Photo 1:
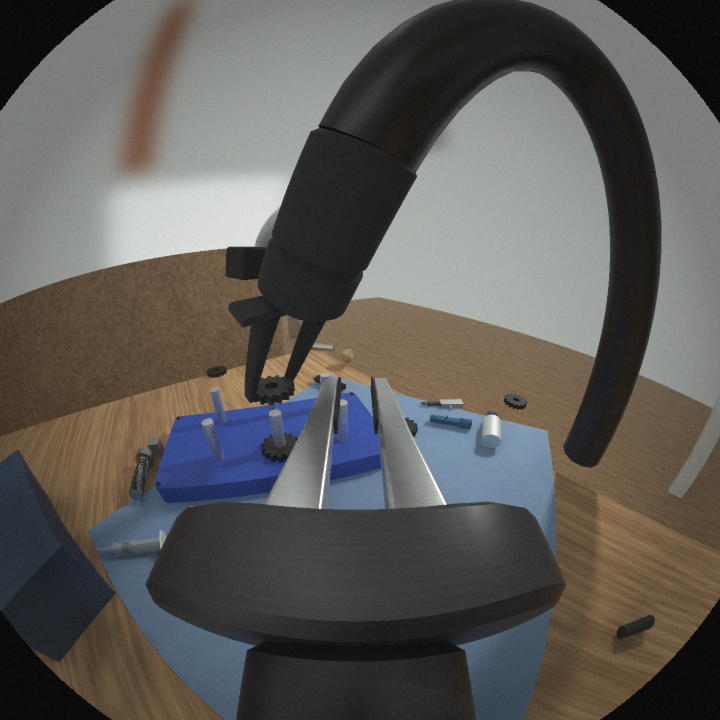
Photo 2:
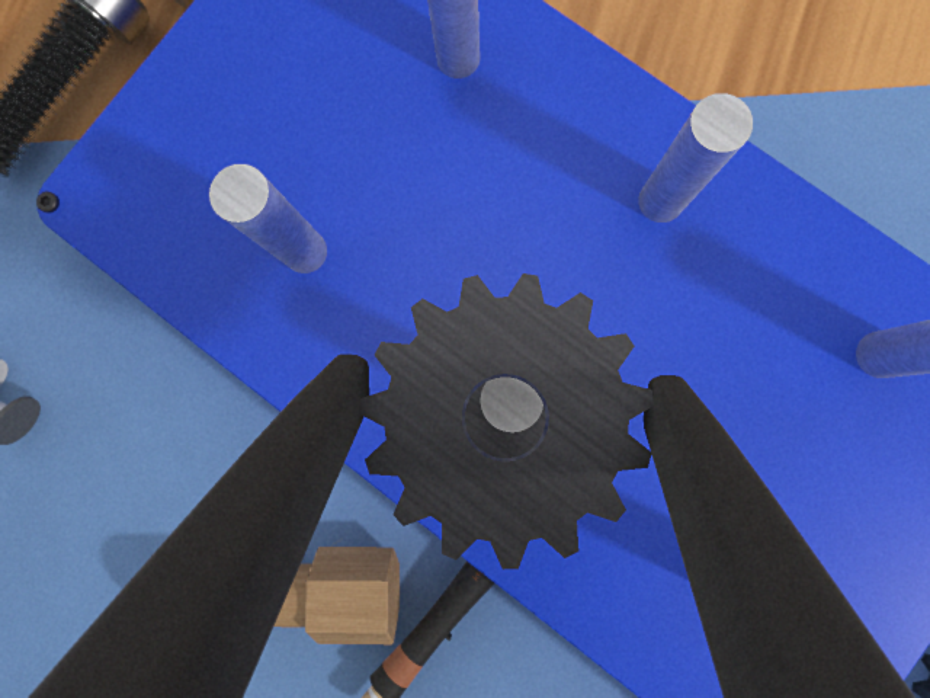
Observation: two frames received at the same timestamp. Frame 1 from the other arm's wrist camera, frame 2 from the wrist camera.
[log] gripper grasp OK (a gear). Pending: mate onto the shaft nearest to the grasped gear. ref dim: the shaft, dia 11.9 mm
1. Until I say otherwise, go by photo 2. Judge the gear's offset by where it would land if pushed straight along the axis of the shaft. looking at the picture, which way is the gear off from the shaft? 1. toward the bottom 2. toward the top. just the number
1
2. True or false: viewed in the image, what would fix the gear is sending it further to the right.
True
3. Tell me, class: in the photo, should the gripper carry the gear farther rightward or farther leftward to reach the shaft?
It should carry it farther rightward.
